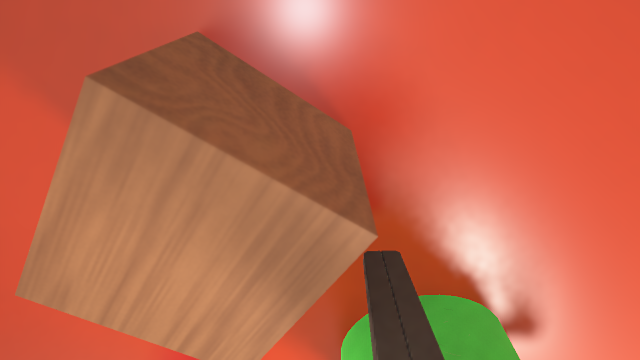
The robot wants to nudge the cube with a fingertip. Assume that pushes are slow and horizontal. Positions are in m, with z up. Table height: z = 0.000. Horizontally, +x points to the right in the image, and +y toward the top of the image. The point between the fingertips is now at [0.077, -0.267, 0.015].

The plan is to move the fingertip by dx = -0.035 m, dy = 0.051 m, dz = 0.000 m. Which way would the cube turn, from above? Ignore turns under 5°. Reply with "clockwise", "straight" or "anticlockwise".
anticlockwise
